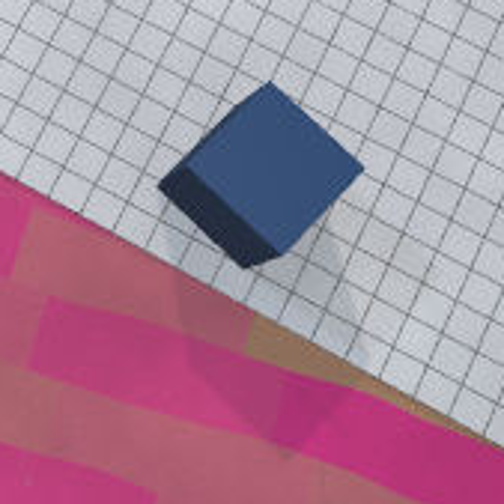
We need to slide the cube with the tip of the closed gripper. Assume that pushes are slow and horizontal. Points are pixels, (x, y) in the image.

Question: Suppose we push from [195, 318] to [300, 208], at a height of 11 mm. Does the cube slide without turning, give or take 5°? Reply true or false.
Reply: false
